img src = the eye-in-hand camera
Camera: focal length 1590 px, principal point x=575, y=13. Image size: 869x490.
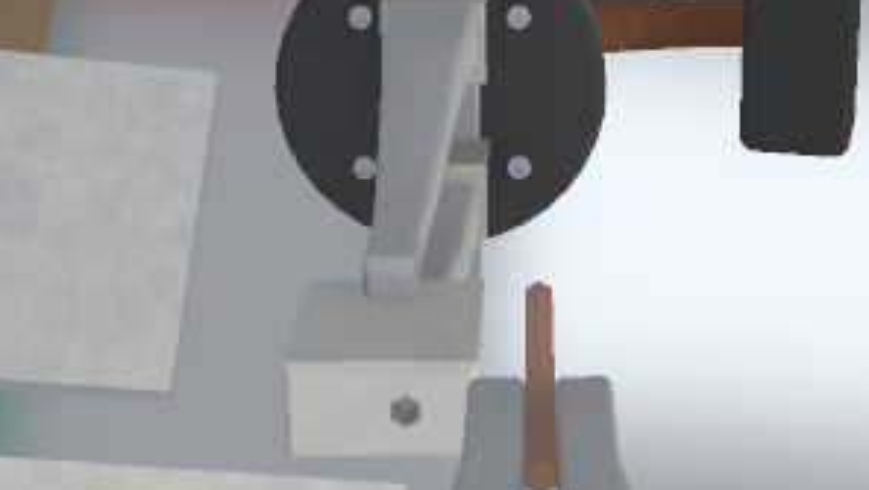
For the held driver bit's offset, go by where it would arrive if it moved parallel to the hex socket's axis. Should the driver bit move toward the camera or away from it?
away
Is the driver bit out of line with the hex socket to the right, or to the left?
right
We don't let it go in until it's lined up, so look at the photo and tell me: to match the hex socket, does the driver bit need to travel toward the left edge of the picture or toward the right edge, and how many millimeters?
Toward the left edge, 15.9 mm
